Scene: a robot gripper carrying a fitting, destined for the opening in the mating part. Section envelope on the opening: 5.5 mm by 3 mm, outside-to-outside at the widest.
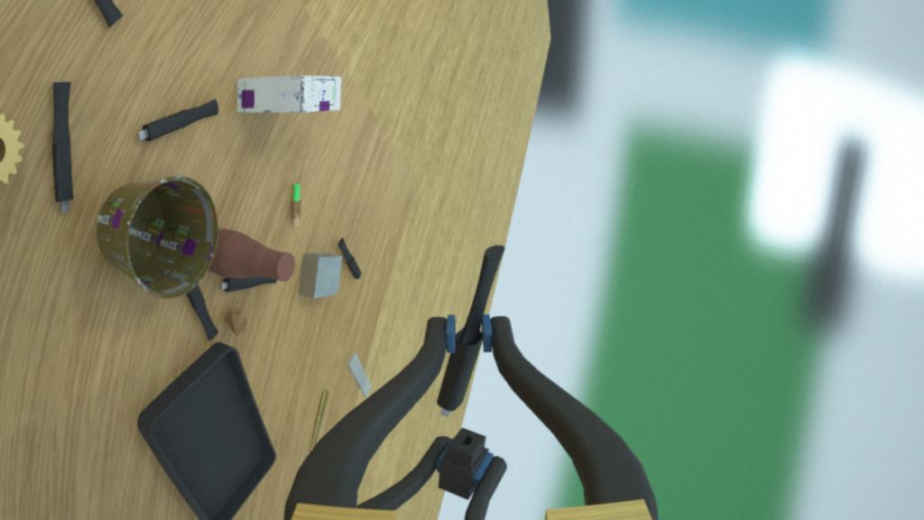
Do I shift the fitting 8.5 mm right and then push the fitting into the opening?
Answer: No. Swing the fitting's back end 9° left and 4° farther from the camera, pivoting on its leading end. Turn it 3° counterclockwise, as seen from its back end. Then make that move, and push it straight in.
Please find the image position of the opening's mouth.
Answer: [467, 440]
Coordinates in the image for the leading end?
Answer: [446, 412]
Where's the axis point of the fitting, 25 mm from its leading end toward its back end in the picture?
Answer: [462, 359]
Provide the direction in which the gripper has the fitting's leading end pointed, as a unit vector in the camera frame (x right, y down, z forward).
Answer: [-0.23, 0.88, 0.42]
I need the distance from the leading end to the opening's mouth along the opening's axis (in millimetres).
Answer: 12.6
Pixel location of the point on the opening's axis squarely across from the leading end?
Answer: [470, 414]
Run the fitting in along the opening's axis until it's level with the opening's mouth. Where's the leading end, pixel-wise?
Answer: [444, 438]
